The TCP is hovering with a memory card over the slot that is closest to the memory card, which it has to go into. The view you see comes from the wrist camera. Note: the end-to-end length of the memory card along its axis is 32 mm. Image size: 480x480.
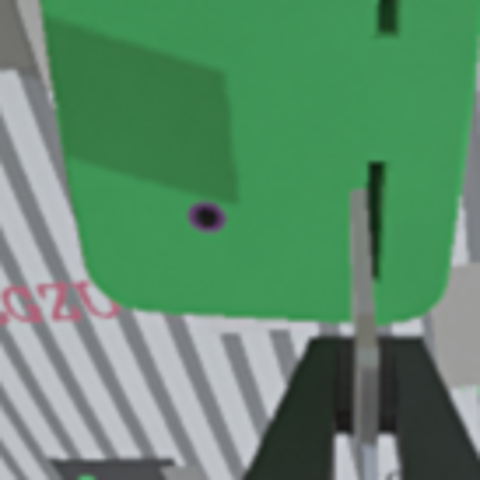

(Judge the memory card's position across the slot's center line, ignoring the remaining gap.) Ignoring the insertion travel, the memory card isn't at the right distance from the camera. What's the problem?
It's too close to the camera.

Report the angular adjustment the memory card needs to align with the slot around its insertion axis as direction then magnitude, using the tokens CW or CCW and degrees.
CW 3.1

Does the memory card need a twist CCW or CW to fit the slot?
It needs a 3.1° twist CW.

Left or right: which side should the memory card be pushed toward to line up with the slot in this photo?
right

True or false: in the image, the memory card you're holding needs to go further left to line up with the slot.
False

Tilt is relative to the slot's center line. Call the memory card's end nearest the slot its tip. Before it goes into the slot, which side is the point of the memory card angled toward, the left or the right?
It's angled toward the left.

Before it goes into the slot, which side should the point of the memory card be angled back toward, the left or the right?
It should be angled back toward the right.
